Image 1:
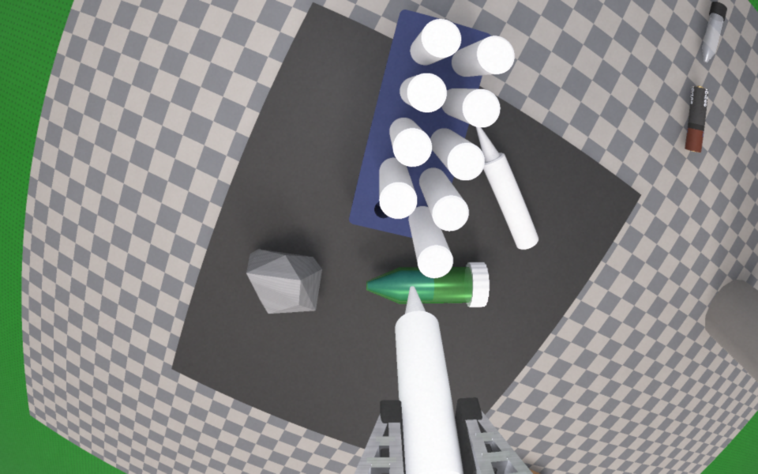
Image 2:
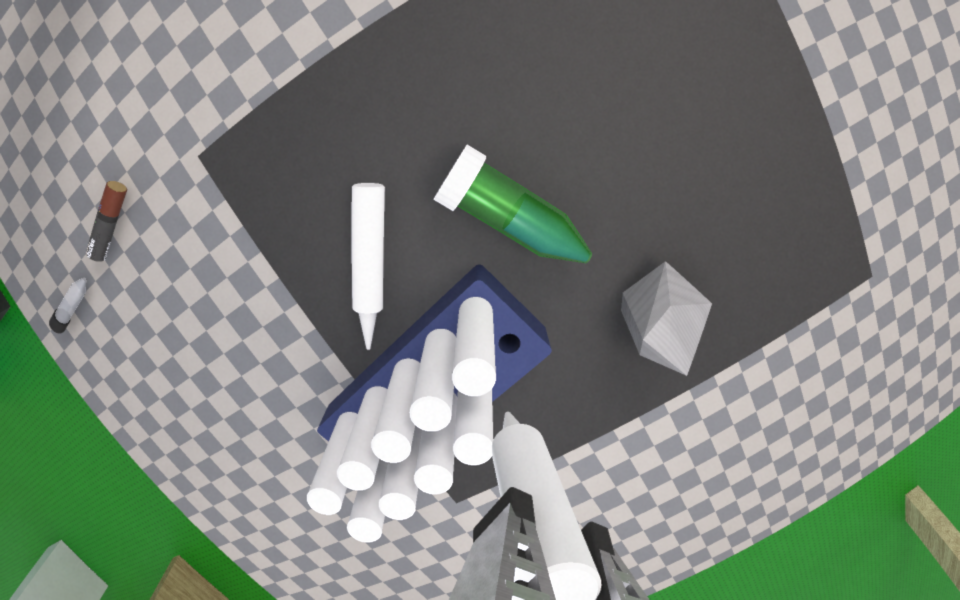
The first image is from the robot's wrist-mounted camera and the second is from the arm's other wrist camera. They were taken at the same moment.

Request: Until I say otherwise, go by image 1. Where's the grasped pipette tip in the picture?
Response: [412, 288]

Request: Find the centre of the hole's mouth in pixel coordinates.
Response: [383, 209]

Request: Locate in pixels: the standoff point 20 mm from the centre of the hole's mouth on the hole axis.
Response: [383, 219]

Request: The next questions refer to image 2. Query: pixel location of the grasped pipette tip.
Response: [507, 414]

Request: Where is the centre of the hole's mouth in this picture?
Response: [509, 343]

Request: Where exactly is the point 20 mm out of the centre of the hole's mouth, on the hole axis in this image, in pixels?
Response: [511, 361]

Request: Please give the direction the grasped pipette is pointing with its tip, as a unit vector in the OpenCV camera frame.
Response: [-0.08, -0.22, 0.97]

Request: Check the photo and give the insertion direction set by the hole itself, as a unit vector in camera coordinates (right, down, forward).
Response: [0.00, -0.36, 0.93]

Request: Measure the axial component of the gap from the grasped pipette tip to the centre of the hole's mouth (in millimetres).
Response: 87 mm

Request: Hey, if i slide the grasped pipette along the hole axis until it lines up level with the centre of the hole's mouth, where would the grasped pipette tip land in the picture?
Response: [500, 318]

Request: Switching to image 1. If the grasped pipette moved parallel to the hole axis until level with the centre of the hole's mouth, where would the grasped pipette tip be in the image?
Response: [402, 223]

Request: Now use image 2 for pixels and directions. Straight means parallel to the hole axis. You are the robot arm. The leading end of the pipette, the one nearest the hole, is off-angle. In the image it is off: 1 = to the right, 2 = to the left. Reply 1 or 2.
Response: 2

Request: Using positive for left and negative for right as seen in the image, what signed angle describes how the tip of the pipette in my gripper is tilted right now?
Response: 6°

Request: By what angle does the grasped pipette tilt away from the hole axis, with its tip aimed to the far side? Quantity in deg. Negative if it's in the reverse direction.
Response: +8

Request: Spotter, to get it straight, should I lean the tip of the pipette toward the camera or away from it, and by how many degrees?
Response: Toward the camera, 8°

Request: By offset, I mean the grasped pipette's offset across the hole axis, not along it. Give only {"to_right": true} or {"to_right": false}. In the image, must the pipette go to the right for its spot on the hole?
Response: {"to_right": true}

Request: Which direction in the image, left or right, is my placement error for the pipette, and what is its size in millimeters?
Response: Left, 3 mm

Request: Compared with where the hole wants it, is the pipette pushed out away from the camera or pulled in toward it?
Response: Pulled in

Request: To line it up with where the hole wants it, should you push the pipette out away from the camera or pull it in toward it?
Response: Push out

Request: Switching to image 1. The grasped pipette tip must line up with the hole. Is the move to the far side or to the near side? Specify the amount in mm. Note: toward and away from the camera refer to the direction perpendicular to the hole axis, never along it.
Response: near side, 10 mm
